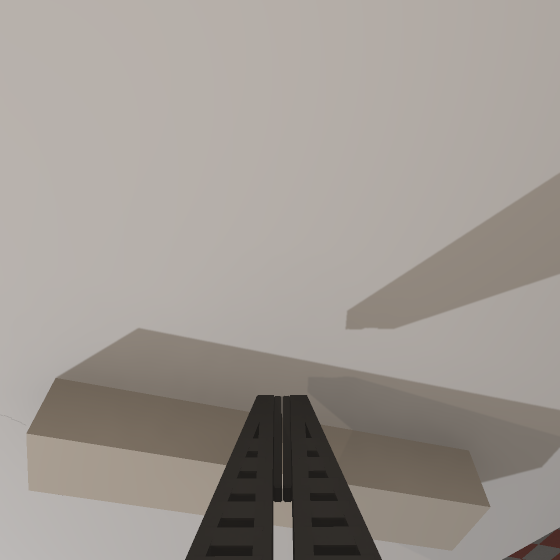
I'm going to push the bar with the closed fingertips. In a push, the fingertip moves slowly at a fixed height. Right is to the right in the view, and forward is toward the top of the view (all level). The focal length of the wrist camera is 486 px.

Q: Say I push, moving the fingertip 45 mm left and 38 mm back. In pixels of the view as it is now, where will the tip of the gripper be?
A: [134, 489]

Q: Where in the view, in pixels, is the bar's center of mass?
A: [264, 469]

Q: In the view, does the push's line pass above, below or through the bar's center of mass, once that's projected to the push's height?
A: Above it

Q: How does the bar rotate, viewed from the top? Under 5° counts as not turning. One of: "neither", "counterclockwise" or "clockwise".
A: counterclockwise

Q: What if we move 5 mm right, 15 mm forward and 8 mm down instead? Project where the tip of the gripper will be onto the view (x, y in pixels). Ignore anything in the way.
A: [302, 339]

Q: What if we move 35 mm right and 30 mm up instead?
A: [447, 510]
